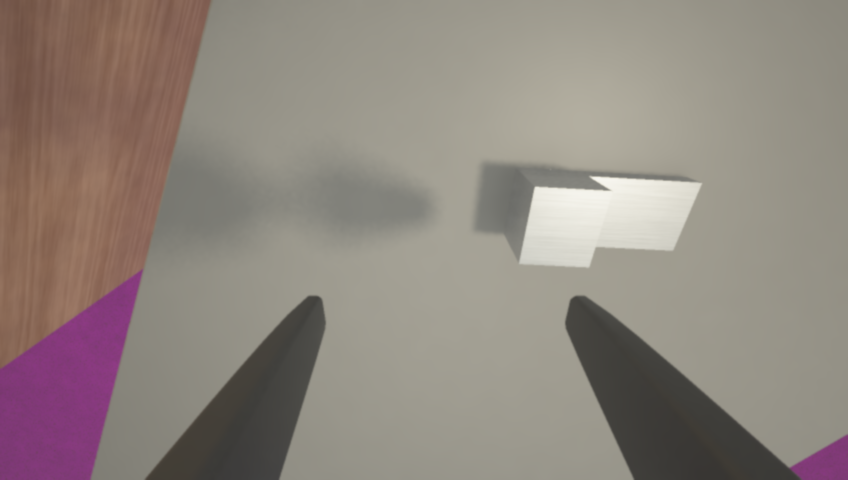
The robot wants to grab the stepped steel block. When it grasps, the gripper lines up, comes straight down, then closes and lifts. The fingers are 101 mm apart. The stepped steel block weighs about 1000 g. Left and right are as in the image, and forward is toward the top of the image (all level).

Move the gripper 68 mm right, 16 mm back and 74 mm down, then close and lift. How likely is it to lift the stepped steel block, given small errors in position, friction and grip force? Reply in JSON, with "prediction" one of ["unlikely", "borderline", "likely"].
{"prediction": "borderline"}

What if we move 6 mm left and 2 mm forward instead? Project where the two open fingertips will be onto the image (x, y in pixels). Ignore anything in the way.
[308, 307] and [553, 307]

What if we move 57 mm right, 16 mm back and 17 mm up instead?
[463, 370] and [721, 369]

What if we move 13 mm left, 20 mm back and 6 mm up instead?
[296, 358] and [533, 358]

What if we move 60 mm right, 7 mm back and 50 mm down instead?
[457, 264] and [638, 264]
